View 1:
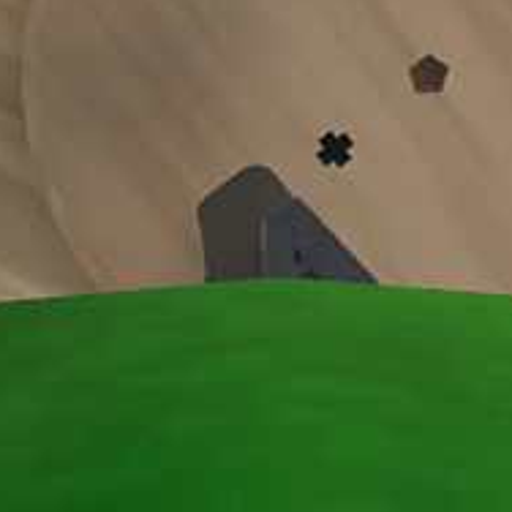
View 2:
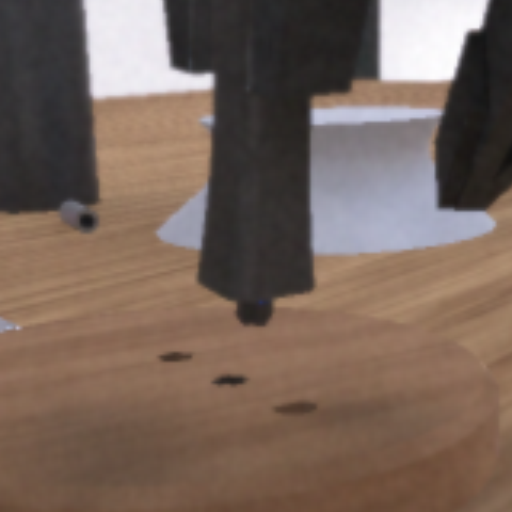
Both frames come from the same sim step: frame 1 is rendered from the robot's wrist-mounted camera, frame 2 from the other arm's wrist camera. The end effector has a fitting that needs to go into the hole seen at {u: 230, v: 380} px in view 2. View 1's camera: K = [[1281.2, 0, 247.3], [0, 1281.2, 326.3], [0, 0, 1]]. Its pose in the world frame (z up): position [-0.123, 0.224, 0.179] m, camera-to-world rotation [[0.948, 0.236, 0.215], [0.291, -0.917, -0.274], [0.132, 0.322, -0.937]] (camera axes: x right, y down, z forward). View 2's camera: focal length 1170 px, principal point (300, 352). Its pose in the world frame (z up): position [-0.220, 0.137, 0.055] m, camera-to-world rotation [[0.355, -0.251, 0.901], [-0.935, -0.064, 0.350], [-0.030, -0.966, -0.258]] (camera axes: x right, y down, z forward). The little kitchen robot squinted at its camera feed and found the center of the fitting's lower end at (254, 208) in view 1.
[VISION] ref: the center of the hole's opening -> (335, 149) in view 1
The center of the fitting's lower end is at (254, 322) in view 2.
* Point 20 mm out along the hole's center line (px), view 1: (367, 181)
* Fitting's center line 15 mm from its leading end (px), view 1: (256, 250)
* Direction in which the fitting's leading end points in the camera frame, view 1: [-0.01, -0.41, 0.91]
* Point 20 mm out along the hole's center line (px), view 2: (223, 235)
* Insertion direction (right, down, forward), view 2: [0.03, 0.97, 0.26]
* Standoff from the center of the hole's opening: 11 mm
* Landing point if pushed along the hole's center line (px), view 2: (257, 407)
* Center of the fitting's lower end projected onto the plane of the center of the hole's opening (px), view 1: (243, 189)
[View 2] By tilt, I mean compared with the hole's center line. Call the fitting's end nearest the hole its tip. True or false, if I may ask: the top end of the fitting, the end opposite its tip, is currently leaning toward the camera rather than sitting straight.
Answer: True
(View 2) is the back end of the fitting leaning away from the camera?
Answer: no
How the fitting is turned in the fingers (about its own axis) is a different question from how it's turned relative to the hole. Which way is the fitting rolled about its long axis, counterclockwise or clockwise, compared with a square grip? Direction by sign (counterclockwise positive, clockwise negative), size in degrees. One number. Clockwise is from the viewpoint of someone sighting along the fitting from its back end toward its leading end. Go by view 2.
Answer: -2.0
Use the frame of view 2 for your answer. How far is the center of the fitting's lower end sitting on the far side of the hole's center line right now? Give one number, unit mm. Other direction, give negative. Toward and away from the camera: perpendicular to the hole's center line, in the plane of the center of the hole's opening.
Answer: -13
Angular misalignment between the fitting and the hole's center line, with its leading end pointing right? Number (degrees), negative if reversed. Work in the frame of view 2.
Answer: -4.1
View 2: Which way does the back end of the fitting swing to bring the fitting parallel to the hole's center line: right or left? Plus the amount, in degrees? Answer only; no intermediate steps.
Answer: Left, 4.1°
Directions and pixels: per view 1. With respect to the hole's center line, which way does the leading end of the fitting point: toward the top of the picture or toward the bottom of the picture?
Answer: Up
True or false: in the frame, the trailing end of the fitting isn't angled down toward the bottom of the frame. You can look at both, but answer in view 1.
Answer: False
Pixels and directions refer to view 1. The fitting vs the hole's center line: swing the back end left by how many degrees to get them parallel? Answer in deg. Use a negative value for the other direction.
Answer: -7.3
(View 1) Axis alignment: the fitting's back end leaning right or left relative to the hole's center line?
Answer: Left
